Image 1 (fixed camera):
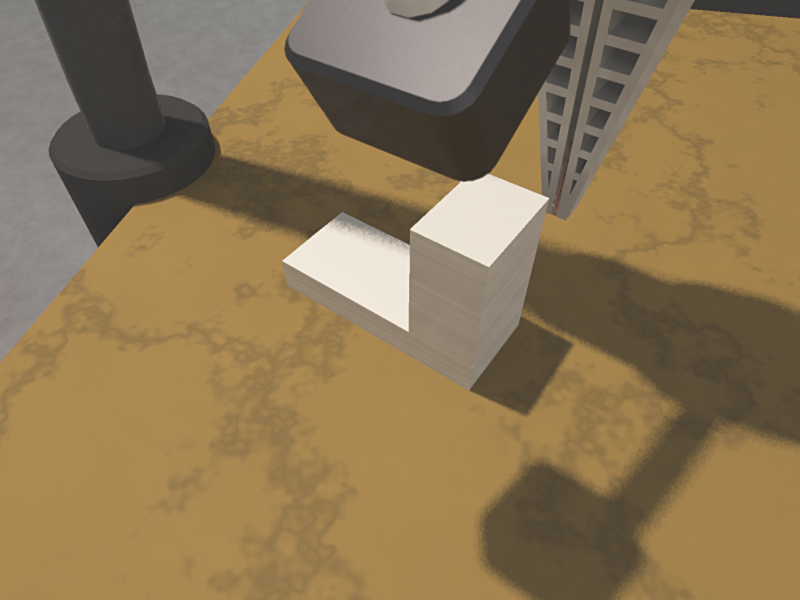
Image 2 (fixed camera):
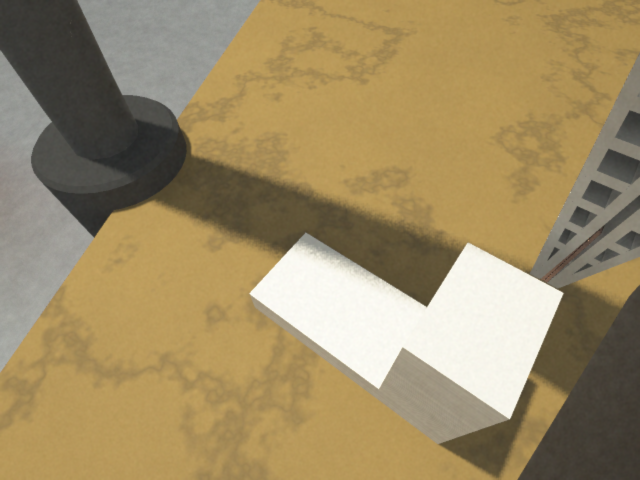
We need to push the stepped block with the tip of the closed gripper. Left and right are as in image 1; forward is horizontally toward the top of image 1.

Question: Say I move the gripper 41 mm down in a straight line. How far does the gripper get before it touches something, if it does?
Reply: All the way
